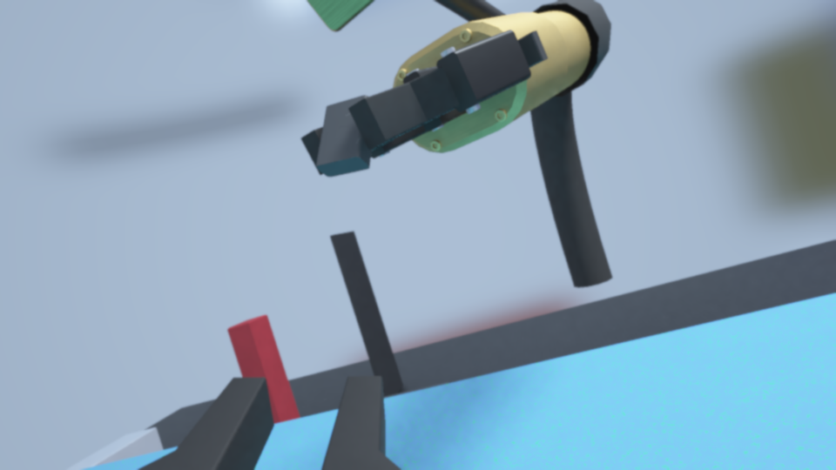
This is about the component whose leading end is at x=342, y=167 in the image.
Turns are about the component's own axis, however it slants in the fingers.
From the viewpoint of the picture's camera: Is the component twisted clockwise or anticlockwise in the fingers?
clockwise
